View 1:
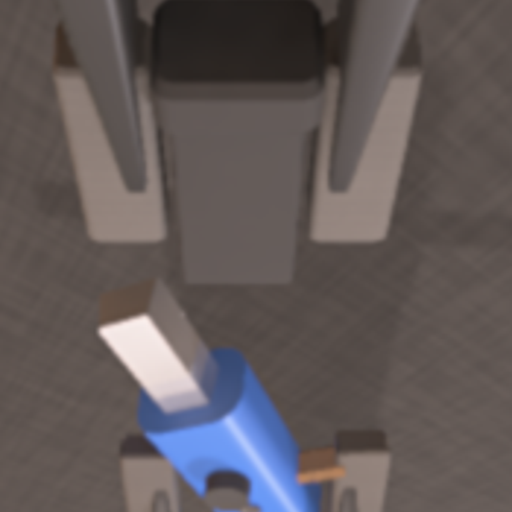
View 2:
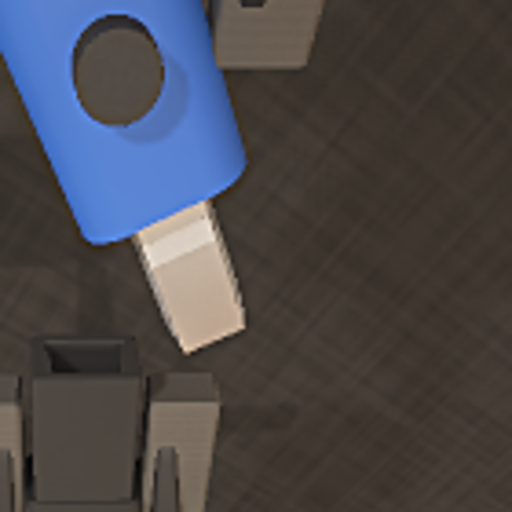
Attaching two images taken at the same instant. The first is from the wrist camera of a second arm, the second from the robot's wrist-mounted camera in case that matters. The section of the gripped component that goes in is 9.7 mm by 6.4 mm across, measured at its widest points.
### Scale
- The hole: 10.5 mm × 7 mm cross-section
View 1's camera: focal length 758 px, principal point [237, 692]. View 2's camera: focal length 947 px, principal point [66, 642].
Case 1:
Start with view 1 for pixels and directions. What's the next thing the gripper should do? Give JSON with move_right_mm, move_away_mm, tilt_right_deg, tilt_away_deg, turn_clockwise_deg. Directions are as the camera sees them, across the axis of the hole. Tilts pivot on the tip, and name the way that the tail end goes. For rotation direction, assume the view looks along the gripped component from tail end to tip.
{"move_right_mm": 15.6, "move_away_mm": 1.3, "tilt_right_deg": -24, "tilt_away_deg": 4, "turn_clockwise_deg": 5}
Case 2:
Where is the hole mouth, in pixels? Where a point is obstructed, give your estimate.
[237, 252]
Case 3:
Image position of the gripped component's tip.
[125, 304]
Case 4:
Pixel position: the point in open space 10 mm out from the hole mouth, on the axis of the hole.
[237, 310]
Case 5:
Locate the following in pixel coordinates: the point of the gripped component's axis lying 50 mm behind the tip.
[262, 489]
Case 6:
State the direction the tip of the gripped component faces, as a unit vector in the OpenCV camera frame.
[-0.41, -0.27, -0.87]
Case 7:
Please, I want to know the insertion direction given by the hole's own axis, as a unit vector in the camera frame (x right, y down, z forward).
[0.00, -0.27, -0.96]
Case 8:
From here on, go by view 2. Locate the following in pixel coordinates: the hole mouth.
[85, 356]
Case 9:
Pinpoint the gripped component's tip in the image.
[209, 327]
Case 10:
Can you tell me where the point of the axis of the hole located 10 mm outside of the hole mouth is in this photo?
[86, 285]
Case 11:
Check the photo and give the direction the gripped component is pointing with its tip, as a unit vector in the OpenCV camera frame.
[0.40, 0.56, 0.72]
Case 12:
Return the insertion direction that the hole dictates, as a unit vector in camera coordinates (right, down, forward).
[-0.01, 0.64, 0.77]
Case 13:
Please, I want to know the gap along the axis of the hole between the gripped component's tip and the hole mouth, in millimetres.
5.9 mm
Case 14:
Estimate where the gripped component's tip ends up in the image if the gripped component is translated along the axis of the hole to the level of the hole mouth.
[204, 367]
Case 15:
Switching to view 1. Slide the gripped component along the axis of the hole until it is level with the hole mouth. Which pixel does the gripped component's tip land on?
[118, 269]
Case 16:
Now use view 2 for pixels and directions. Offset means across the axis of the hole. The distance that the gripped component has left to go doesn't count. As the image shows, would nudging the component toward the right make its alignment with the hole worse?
Yes
